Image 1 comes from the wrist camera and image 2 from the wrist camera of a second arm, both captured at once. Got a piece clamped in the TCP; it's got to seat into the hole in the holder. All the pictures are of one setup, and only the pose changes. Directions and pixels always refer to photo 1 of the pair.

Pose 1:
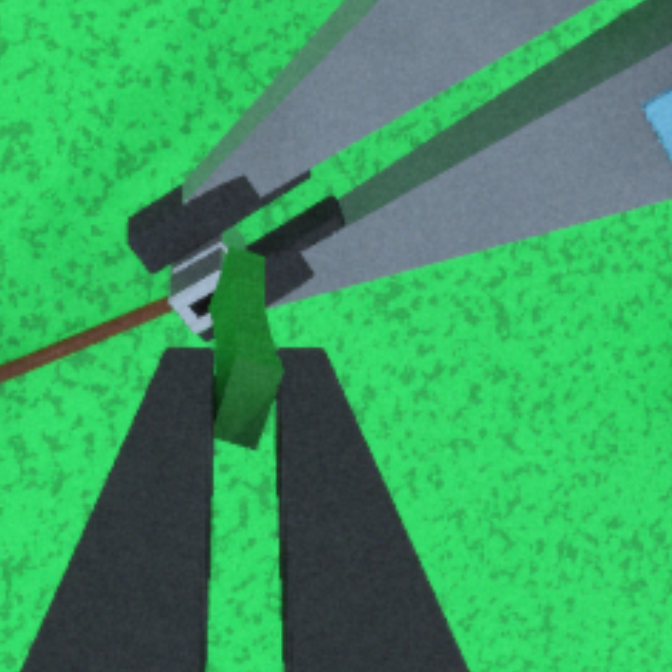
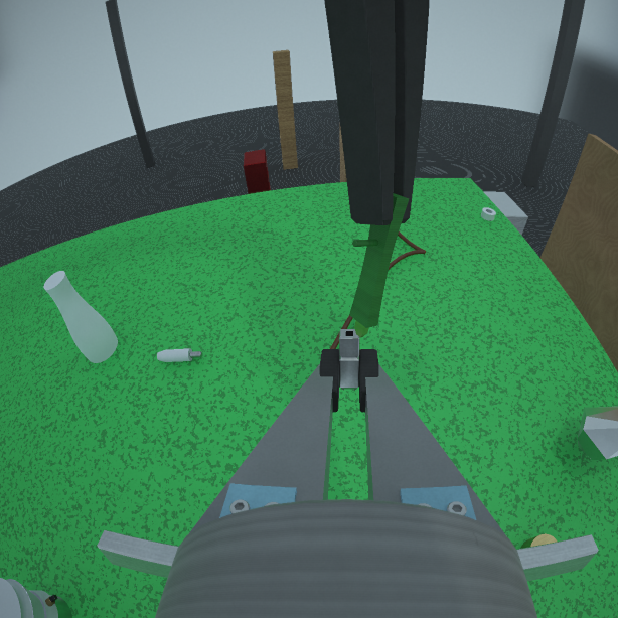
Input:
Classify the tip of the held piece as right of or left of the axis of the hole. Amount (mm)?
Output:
right, 4.3 mm

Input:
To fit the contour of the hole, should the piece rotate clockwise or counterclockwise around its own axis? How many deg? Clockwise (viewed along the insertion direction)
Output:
clockwise, 39°

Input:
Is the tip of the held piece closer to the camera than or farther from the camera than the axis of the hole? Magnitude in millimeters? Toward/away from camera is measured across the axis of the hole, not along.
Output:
closer, 7.7 mm

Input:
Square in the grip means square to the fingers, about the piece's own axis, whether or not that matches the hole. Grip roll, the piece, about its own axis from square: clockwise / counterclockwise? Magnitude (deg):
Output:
clockwise, 18°

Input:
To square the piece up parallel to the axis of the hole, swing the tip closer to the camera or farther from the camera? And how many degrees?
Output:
closer, 13°

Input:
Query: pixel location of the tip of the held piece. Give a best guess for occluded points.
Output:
(235, 269)

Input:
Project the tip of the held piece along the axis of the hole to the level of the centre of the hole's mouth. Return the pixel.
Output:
(235, 262)

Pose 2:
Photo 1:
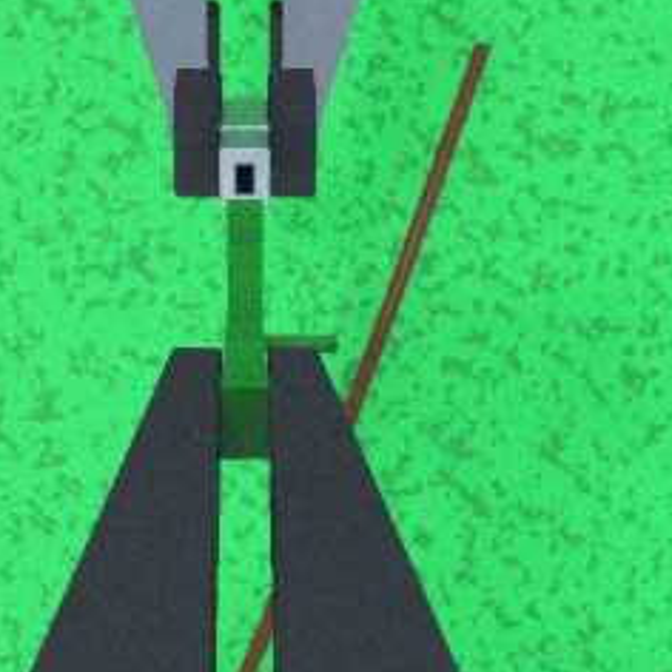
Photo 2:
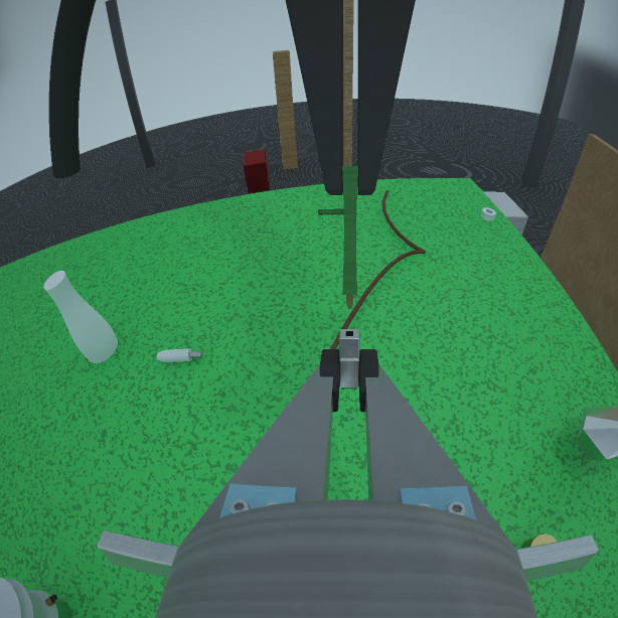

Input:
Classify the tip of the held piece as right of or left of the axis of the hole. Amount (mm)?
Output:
0.0 mm

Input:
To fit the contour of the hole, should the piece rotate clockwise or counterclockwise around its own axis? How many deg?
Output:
0°

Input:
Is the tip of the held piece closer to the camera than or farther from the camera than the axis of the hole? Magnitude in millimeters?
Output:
0.0 mm

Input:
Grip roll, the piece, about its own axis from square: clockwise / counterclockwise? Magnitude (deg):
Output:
0°

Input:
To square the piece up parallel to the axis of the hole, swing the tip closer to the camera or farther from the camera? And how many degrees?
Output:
0°

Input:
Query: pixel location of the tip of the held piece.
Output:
(244, 209)

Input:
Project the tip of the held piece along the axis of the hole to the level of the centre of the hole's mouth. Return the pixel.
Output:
(244, 179)

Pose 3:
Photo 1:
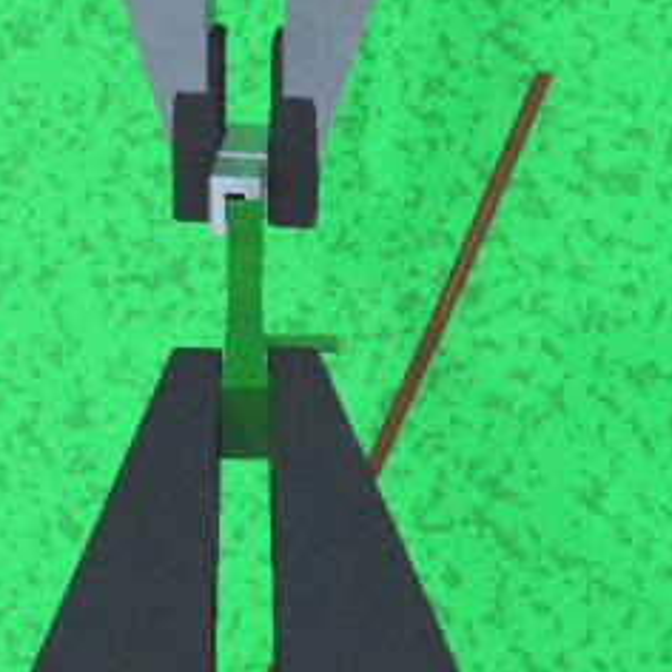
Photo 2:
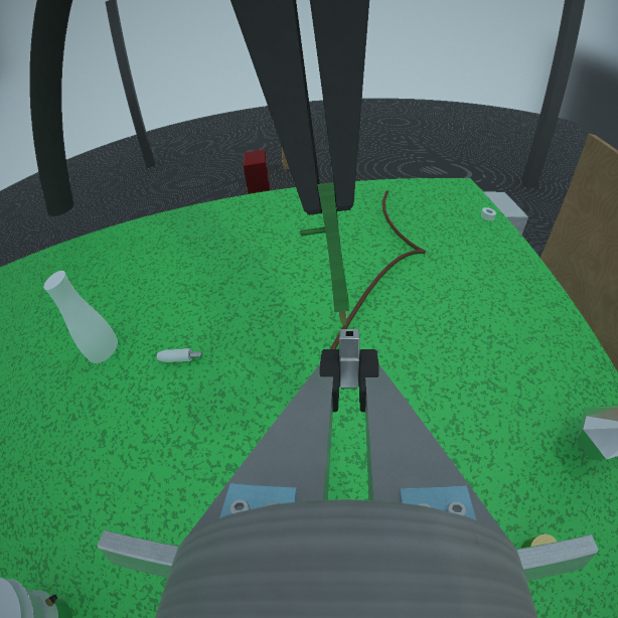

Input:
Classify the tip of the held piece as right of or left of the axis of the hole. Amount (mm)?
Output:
right, 1.6 mm

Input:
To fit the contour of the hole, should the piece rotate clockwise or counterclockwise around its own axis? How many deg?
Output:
0°

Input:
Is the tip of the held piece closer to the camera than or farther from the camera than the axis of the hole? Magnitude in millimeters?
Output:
closer, 2.8 mm

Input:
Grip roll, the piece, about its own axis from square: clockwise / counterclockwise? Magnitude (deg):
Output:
0°

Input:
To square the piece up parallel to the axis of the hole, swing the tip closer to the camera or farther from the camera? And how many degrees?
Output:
closer, 2°

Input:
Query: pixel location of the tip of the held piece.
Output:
(244, 209)

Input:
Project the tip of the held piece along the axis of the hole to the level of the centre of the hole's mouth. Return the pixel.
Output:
(248, 196)

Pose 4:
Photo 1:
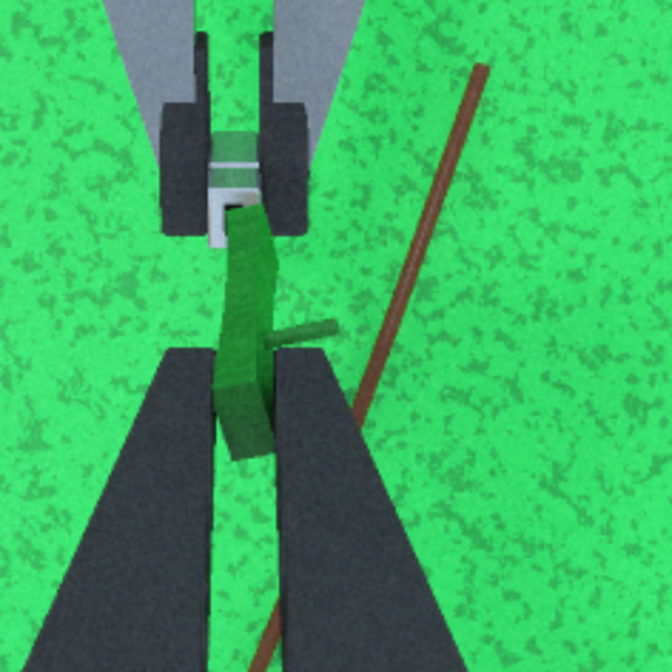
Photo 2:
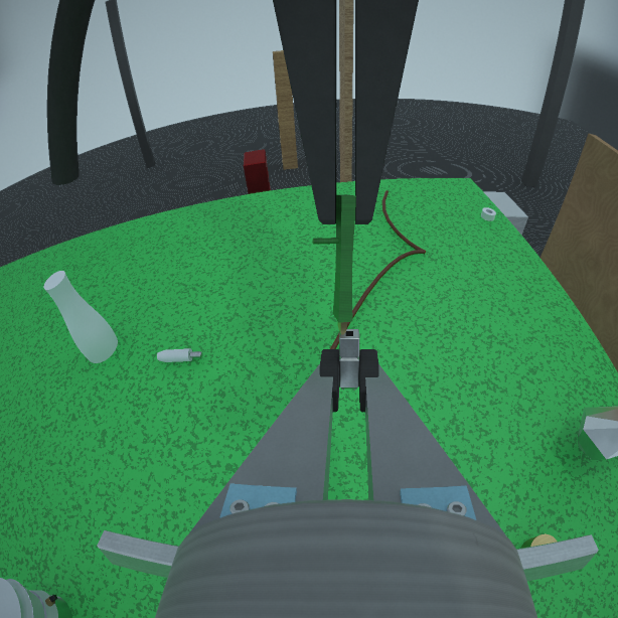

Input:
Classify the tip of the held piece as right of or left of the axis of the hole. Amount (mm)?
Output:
right, 3.0 mm

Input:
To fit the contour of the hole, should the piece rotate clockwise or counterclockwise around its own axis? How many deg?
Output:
clockwise, 15°

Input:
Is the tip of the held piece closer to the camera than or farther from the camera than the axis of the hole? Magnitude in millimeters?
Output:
closer, 0.6 mm

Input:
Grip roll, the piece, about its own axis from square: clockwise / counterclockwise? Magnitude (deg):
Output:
counterclockwise, 15°

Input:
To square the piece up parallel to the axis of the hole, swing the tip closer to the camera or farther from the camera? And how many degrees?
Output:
closer, 2°

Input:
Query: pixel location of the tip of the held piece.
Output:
(253, 217)

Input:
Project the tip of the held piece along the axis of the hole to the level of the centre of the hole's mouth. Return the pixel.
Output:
(253, 216)

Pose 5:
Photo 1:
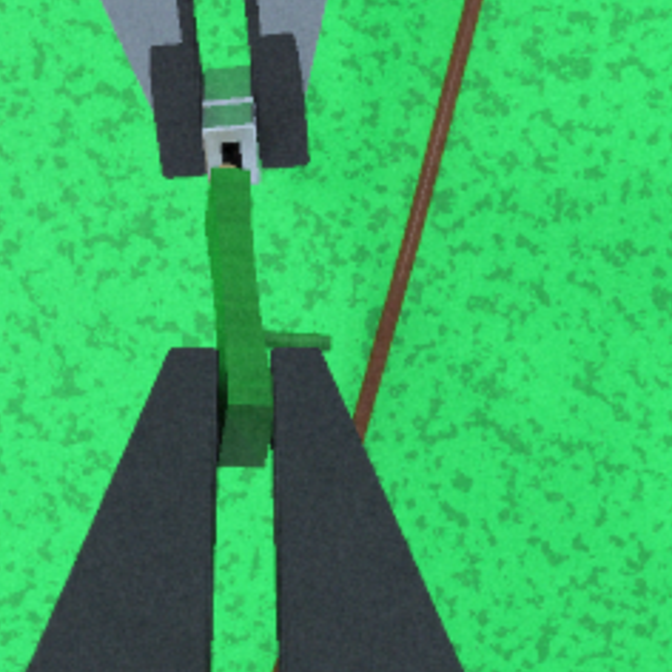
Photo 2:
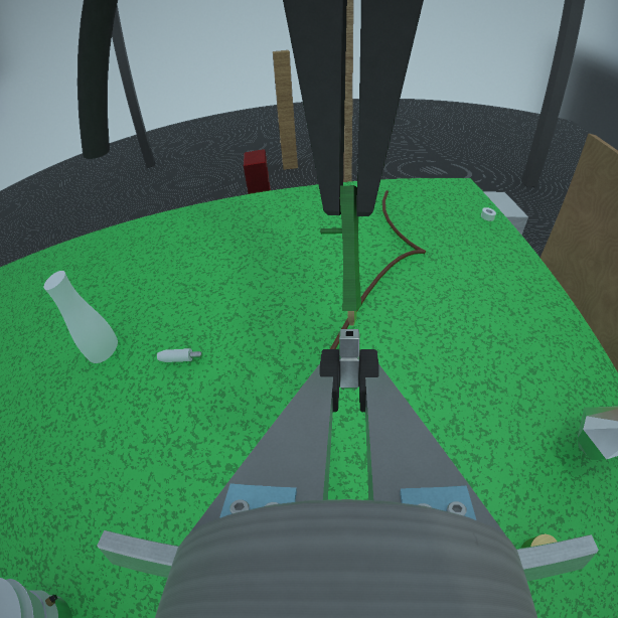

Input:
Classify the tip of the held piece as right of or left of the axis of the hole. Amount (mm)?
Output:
left, 1.1 mm

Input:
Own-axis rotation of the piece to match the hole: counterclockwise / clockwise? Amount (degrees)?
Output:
counterclockwise, 12°

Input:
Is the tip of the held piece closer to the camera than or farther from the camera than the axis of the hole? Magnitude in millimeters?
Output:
farther, 0.1 mm

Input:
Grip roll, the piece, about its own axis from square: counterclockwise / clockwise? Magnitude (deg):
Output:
clockwise, 7°

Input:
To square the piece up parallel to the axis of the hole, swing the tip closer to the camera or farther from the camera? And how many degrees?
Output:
farther, 6°

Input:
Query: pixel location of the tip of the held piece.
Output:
(224, 170)

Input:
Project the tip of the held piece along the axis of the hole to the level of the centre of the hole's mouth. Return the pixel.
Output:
(224, 159)

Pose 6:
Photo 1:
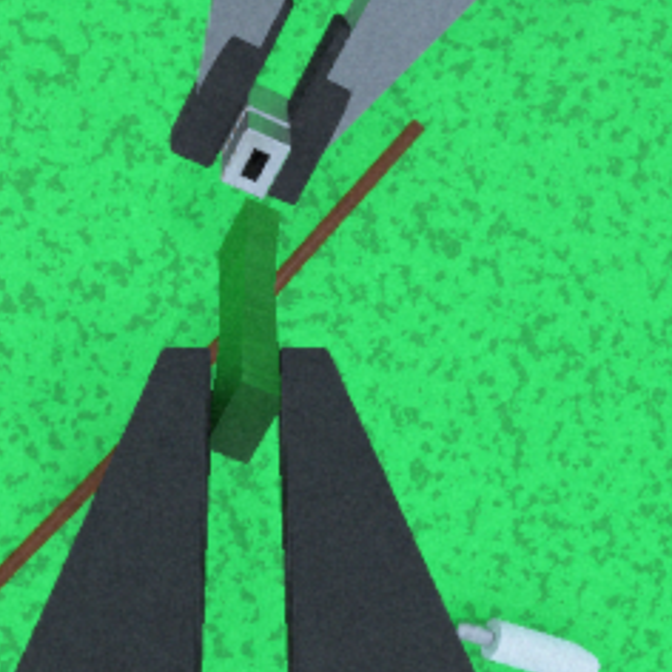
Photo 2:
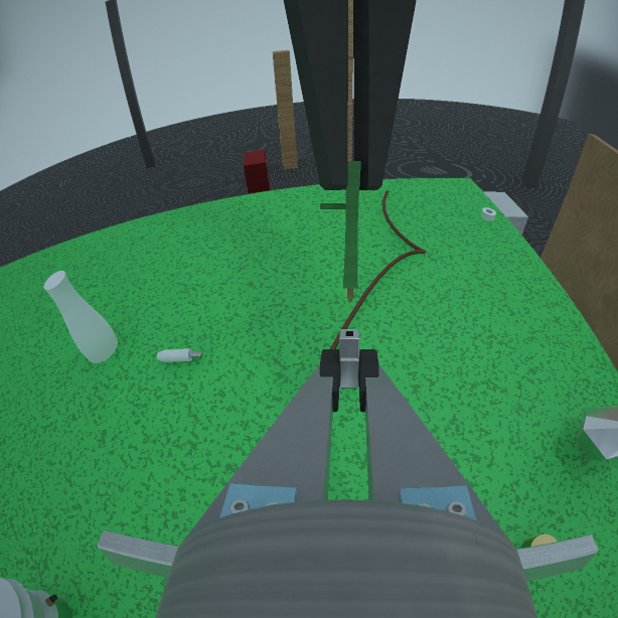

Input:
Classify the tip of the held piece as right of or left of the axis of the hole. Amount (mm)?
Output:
left, 1.0 mm

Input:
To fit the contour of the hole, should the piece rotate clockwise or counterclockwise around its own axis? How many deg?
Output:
clockwise, 1°

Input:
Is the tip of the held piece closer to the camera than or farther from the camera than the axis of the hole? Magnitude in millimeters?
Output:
farther, 1.8 mm

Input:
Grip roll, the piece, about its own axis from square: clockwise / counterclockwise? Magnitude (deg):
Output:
clockwise, 25°

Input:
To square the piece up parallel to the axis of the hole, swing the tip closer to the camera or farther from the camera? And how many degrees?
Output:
0°

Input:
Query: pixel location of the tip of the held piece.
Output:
(249, 211)

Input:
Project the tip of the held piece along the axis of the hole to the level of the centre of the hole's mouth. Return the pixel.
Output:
(249, 175)
